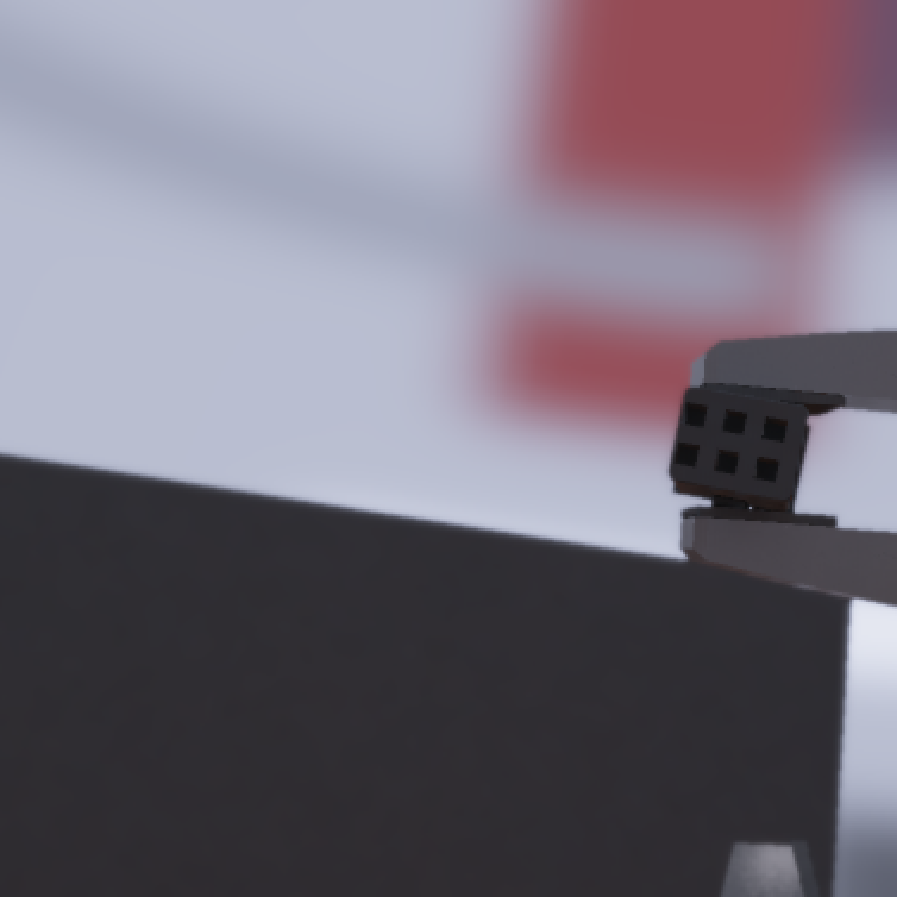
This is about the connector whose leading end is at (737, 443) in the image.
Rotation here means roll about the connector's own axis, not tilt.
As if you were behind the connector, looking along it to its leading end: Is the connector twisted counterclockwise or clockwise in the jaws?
counterclockwise
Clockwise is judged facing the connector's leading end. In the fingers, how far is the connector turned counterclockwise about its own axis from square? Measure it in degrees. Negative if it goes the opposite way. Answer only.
-7.6
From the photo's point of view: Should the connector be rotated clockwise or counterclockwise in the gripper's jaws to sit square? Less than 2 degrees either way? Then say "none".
counterclockwise
